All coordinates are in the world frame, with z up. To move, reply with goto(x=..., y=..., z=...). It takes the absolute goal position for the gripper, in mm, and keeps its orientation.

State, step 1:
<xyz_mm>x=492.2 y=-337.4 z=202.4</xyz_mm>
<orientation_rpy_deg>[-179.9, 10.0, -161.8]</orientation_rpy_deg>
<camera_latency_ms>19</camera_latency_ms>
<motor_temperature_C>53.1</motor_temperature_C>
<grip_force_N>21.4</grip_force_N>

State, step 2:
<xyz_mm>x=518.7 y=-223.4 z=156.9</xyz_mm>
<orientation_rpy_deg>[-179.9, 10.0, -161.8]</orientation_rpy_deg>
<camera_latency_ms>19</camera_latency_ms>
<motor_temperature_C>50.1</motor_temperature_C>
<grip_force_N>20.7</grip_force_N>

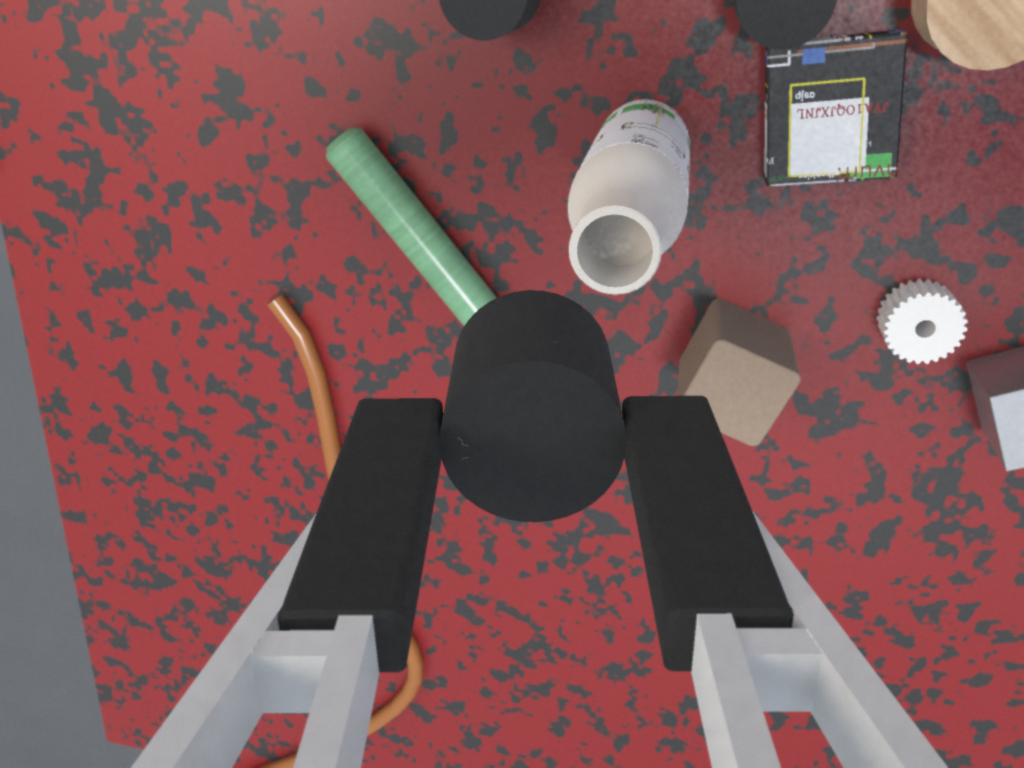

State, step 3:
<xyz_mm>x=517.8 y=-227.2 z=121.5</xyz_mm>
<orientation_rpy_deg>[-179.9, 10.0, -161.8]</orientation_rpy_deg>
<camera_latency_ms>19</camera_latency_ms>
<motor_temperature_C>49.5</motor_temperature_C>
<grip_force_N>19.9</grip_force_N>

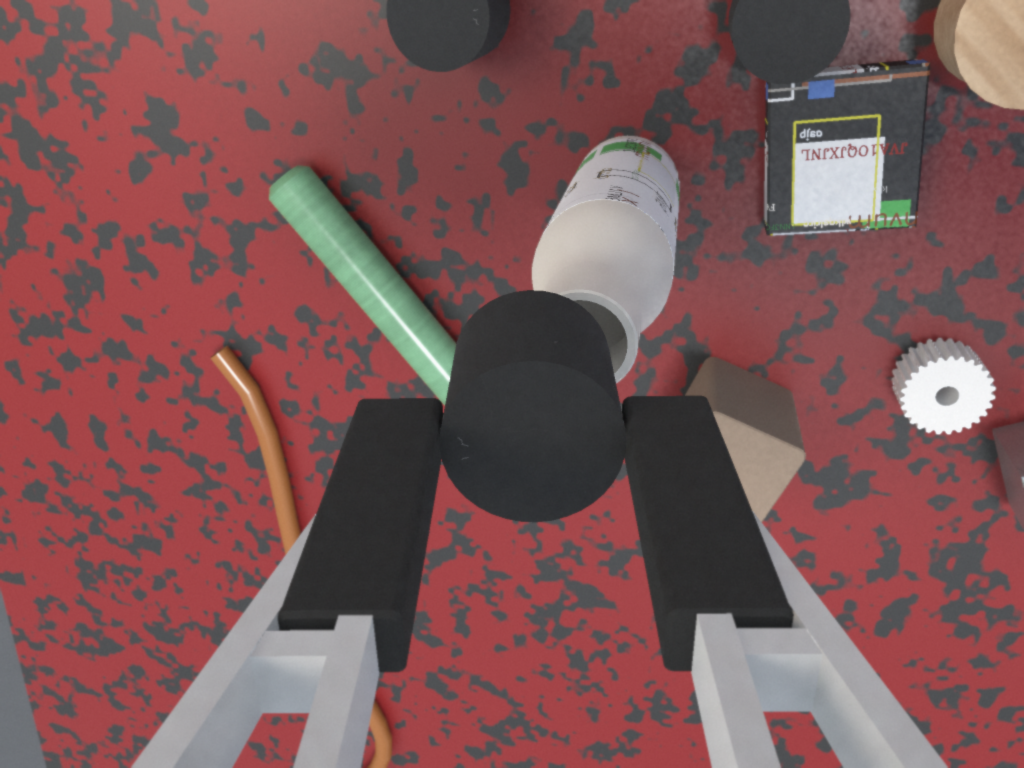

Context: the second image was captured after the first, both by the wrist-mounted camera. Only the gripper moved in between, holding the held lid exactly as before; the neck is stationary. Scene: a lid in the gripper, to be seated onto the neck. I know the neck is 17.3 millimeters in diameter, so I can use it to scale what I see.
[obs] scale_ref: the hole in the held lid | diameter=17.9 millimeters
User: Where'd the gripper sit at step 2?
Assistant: x=518.7 y=-223.4 z=156.9
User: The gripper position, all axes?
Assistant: x=517.8 y=-227.2 z=121.5
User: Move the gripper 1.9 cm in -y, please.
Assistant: goto(x=517.8, y=-246.2, z=121.5)
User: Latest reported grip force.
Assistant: 19.9 N
